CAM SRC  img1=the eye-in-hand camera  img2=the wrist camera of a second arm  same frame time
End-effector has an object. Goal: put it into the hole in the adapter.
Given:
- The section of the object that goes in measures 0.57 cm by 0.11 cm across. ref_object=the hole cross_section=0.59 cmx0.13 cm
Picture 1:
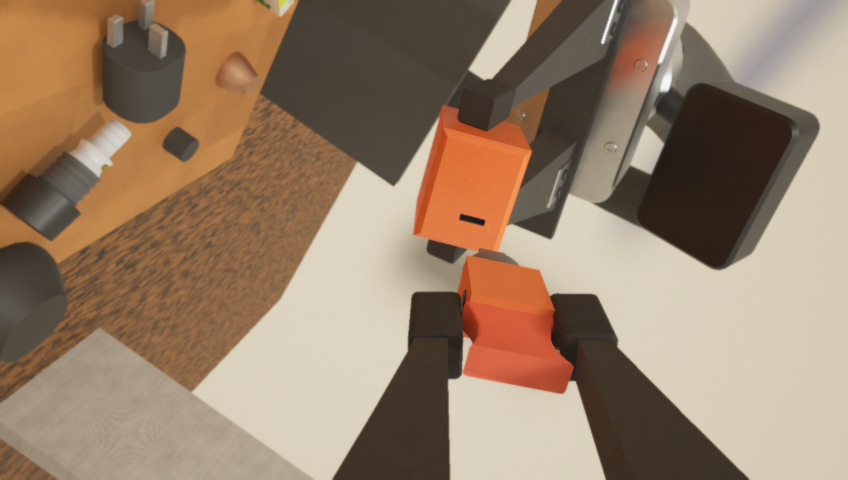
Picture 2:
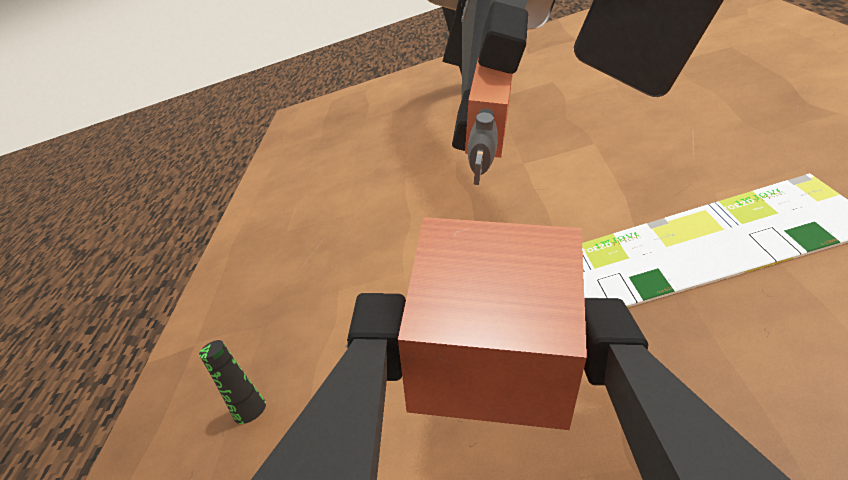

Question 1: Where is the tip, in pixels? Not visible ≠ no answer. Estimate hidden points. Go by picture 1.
(491, 252)
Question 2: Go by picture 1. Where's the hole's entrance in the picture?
(472, 219)
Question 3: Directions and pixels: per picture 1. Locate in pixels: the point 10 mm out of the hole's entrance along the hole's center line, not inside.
(474, 235)
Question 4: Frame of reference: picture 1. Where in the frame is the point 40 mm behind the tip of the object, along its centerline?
(512, 347)
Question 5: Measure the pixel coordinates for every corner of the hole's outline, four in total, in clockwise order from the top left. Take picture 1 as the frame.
(461, 214), (485, 220), (483, 225), (459, 219)
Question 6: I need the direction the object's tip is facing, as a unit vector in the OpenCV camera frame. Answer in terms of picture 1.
[0.02, -0.34, 0.94]
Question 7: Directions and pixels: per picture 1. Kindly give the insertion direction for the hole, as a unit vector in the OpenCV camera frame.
[0.03, -0.37, 0.93]
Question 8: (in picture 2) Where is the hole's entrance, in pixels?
(469, 248)
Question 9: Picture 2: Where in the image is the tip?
(477, 174)
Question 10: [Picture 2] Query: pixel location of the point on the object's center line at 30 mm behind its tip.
(492, 91)
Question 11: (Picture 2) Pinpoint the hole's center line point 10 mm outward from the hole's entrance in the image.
(474, 211)
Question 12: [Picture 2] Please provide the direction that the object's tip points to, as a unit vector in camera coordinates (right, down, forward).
[-0.18, 0.70, -0.69]
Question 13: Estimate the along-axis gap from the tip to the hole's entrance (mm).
17 mm
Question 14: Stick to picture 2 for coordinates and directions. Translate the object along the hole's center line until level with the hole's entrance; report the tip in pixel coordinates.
(469, 234)
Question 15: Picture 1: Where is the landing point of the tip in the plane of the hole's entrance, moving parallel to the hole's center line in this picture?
(486, 224)
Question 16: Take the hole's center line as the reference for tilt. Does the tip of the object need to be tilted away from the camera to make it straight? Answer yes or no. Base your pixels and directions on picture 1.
no
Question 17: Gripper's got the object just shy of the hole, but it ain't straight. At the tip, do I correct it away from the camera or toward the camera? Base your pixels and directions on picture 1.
Toward
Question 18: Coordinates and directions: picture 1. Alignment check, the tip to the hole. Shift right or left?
Left
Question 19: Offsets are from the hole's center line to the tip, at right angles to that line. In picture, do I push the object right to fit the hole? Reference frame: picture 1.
No
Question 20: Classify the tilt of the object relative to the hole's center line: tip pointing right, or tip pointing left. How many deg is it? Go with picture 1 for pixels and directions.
Left, 1°
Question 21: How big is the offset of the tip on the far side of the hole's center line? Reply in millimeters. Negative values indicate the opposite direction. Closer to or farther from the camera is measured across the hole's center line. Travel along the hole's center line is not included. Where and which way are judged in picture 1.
2
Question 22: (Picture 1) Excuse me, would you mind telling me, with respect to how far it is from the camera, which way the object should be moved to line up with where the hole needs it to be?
Nearer the camera
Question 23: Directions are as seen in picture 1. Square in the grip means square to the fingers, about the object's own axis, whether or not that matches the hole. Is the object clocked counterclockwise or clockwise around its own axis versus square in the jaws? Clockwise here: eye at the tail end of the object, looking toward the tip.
Clockwise
